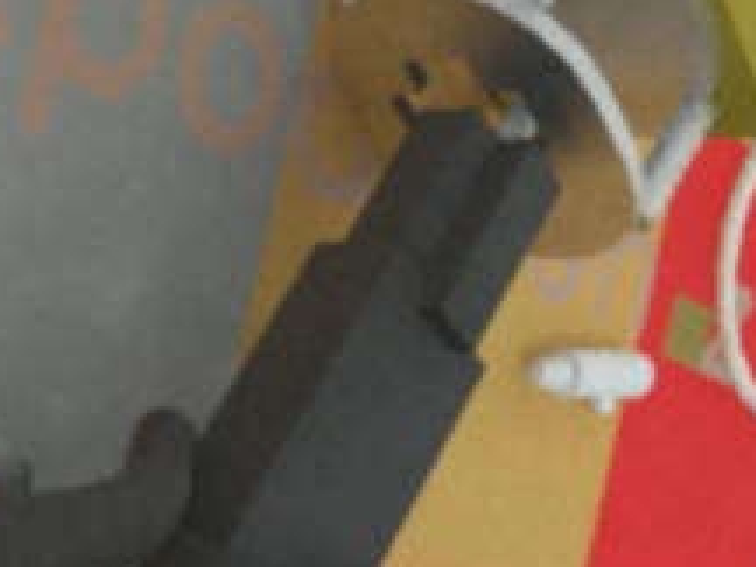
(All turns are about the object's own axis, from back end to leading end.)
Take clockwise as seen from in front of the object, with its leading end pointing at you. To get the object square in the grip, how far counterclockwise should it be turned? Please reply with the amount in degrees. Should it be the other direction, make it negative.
-30
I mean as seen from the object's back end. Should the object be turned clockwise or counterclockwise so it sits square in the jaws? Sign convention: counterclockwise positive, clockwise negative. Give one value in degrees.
+30
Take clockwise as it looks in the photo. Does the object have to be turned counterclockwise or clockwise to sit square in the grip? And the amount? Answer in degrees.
30° counterclockwise
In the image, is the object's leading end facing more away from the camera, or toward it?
away
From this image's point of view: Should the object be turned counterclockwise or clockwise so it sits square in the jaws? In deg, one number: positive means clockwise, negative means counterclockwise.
-30
